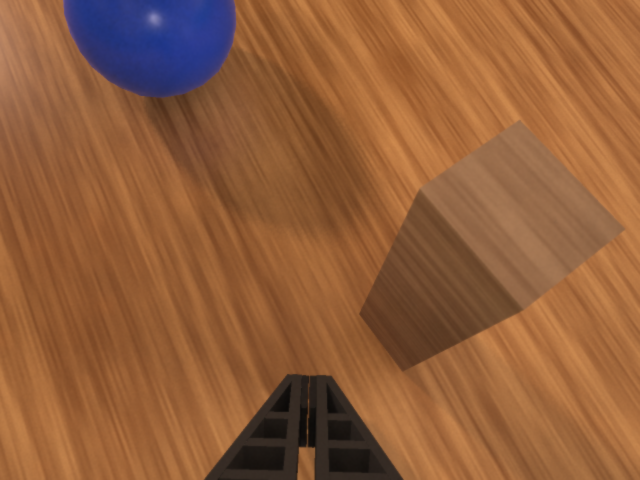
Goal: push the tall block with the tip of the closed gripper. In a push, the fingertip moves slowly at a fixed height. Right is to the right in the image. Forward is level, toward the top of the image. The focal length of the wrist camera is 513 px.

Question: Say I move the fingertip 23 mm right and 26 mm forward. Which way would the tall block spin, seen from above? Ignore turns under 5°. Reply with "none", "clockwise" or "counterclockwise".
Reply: clockwise

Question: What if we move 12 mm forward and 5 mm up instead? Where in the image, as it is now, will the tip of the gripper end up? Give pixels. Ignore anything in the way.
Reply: (308, 355)

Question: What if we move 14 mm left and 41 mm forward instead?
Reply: (271, 272)
